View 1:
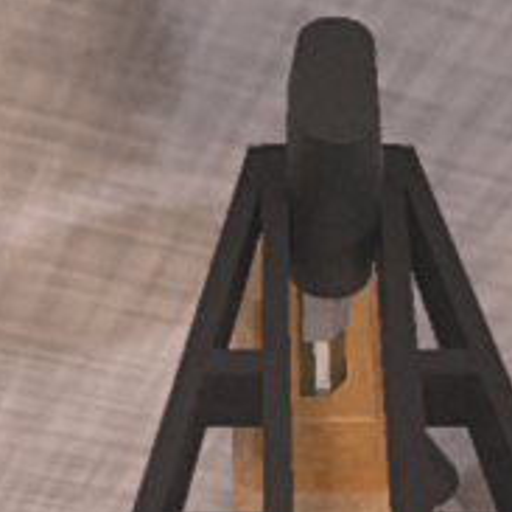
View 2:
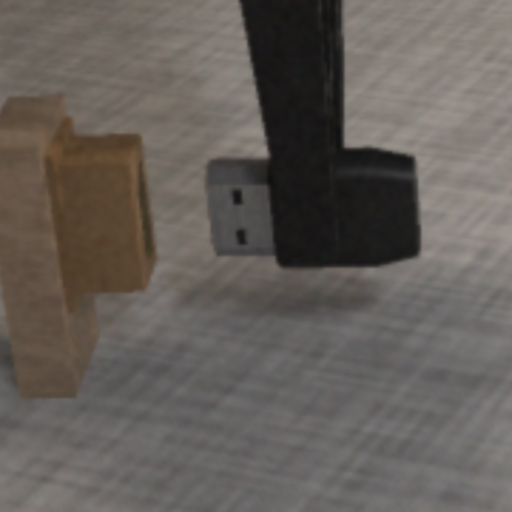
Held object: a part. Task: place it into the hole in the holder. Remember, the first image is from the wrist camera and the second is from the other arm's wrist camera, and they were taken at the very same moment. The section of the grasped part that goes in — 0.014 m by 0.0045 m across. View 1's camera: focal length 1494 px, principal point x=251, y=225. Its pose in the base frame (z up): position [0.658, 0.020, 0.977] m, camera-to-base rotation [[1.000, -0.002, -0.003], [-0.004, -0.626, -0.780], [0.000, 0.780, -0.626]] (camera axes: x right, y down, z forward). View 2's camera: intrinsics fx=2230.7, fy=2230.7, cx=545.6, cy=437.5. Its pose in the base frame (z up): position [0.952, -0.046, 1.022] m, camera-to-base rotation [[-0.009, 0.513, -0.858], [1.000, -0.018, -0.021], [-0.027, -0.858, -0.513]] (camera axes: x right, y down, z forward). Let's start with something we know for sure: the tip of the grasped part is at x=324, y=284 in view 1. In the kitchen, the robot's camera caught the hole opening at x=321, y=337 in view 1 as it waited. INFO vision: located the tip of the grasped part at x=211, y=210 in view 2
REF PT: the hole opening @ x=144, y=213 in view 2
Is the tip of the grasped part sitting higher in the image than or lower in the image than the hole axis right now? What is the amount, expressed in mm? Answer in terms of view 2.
0.1 mm higher
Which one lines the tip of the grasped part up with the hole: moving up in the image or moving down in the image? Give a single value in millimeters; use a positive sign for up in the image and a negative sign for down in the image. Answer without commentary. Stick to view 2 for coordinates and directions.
-0.1
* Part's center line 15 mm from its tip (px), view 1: x=330, y=186
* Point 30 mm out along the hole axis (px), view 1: x=332, y=145
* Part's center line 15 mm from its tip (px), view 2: x=317, y=208
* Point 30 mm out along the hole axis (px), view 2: x=355, y=208
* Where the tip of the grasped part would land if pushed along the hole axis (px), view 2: x=144, y=212
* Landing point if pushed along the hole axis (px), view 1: x=321, y=338
